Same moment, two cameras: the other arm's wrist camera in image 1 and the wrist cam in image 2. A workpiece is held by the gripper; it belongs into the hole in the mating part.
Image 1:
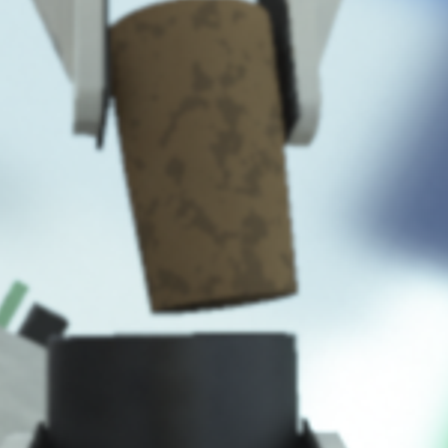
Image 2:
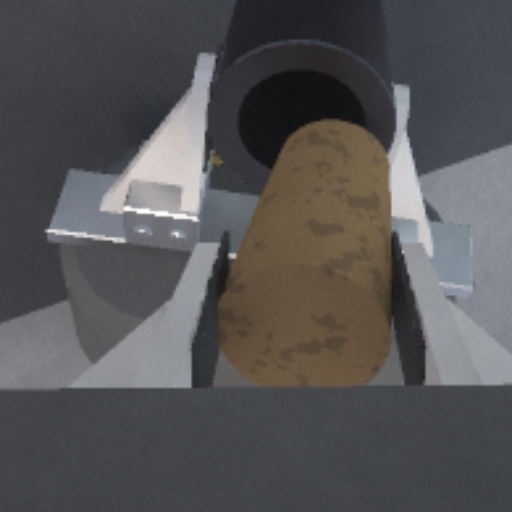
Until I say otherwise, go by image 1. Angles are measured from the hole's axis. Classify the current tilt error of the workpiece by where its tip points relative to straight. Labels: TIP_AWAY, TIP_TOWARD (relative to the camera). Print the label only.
TIP_TOWARD

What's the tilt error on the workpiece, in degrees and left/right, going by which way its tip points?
7° right

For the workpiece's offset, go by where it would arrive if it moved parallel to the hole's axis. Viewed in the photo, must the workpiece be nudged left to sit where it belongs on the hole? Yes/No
Yes

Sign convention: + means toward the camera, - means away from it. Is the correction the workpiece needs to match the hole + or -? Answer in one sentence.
The correction is -.

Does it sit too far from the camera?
No.
